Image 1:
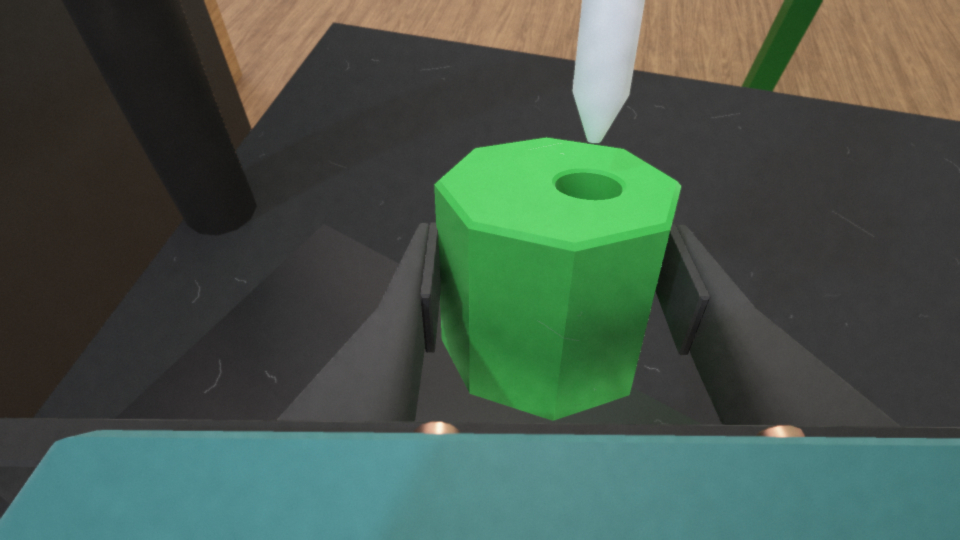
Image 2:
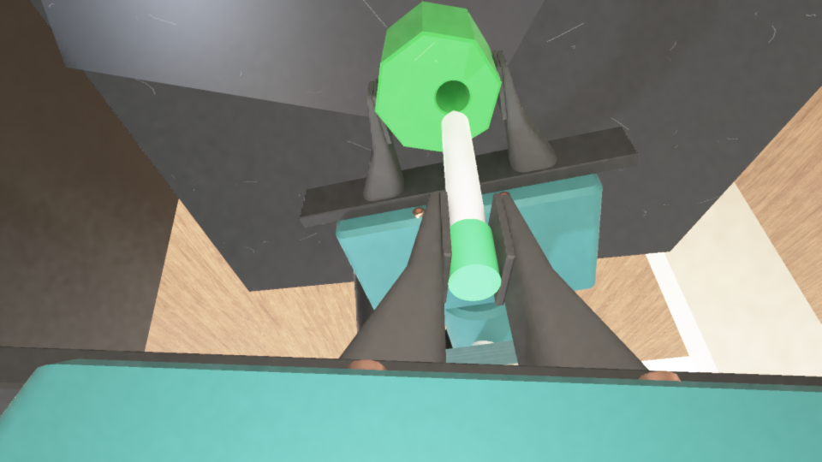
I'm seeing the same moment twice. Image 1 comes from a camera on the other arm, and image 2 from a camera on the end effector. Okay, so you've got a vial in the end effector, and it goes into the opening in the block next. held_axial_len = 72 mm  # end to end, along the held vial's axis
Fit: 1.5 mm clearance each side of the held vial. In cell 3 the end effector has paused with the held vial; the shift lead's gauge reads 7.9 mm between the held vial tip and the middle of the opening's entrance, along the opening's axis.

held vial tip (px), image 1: [594, 140]
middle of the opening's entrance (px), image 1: [588, 183]
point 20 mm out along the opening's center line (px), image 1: [606, 54]
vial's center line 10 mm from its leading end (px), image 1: [603, 73]
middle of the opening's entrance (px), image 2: [452, 97]
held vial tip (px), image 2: [453, 113]
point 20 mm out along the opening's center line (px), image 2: [456, 127]
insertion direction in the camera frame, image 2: [0.02, -0.65, 0.76]
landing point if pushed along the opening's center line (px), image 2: [452, 103]
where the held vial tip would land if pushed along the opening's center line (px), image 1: [587, 187]
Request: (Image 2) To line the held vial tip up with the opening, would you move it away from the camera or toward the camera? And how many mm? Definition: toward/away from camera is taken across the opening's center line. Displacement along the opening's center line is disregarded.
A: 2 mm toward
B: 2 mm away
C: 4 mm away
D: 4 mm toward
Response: A
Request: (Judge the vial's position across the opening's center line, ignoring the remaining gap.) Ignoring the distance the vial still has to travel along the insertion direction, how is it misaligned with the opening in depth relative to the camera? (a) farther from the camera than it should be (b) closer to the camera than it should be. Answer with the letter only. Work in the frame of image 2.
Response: a
